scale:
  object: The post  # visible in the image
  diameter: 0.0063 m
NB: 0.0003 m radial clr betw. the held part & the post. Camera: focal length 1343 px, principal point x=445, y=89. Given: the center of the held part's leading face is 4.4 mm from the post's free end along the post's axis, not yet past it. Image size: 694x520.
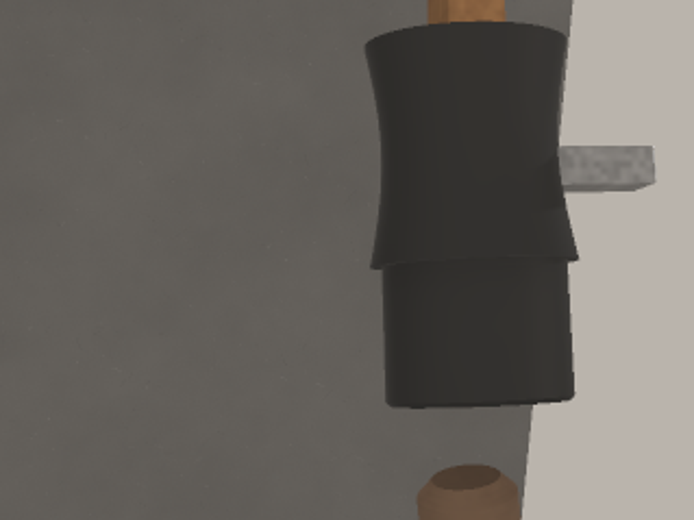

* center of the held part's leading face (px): x=480, y=403
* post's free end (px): x=465, y=476
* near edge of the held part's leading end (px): x=483, y=407
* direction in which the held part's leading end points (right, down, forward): [0.04, 0.98, -0.19]
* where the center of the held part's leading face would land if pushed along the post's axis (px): x=486, y=472
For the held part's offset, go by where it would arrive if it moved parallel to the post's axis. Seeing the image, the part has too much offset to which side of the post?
The right
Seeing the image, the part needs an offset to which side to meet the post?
The left
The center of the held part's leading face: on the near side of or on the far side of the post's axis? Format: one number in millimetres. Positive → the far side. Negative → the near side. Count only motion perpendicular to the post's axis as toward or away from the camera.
+0.4
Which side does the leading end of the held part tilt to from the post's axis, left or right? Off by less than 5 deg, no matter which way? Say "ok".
ok
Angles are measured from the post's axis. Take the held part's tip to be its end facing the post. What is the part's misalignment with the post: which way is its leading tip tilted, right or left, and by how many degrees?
Left, 3 degrees
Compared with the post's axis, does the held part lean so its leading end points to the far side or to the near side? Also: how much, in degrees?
near side, 15 deg
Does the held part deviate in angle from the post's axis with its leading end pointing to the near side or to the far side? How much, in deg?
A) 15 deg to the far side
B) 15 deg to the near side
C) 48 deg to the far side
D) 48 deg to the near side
B
